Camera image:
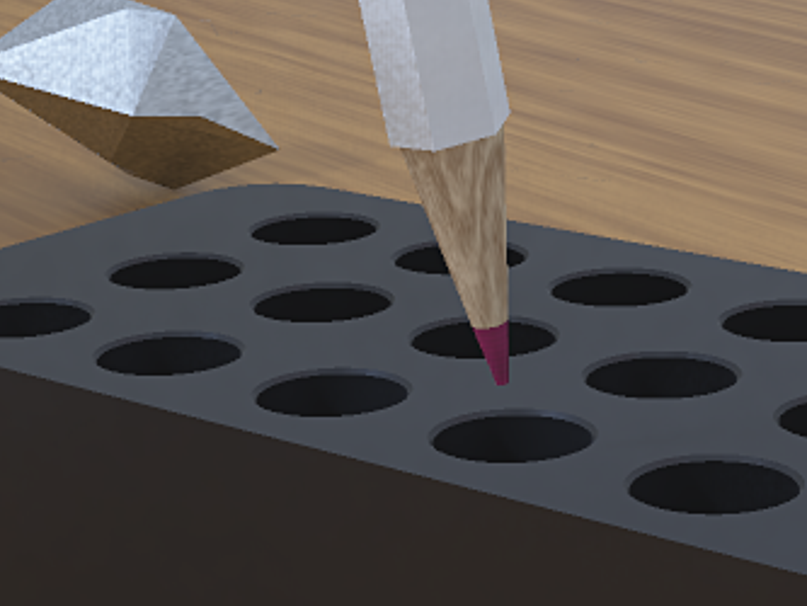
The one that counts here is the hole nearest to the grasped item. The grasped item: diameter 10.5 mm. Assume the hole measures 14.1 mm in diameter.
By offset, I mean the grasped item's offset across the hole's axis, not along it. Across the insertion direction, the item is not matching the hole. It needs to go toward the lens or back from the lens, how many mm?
Back from the lens, 6.8 mm.

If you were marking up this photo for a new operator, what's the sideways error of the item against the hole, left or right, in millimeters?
Left, 0.7 mm

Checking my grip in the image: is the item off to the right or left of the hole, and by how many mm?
Left, 0.7 mm

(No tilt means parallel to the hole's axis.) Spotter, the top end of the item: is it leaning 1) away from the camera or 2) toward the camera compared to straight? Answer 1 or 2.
2

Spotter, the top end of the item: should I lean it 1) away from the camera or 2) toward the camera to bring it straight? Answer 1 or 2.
1

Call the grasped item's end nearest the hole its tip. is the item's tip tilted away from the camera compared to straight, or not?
yes

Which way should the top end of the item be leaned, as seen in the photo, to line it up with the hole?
Right
